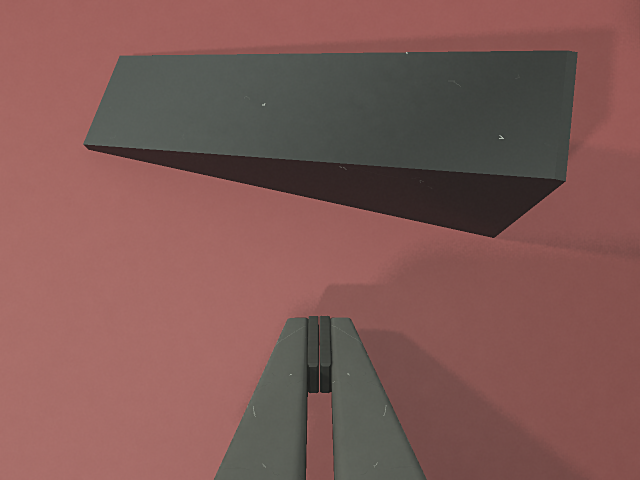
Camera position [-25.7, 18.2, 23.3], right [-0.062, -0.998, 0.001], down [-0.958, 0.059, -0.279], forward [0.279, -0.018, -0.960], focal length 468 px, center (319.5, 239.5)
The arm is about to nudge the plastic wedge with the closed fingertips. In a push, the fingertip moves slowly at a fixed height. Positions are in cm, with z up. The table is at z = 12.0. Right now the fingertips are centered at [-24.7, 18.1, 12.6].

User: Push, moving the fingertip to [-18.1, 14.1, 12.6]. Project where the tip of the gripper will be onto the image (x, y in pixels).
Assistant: [456, 68]

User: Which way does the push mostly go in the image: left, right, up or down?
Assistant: up

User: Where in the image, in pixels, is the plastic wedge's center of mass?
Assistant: [358, 134]

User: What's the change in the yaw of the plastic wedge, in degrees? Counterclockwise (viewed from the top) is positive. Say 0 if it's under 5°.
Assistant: 39

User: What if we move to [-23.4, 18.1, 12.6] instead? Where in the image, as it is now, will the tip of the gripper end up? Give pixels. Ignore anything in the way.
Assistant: [315, 272]

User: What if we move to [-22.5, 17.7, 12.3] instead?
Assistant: [331, 240]

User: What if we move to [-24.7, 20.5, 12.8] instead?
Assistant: [208, 335]

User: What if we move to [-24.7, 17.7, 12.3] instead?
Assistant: [337, 329]

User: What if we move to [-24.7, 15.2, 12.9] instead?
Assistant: [449, 319]

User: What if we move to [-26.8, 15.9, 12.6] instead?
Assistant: [426, 424]
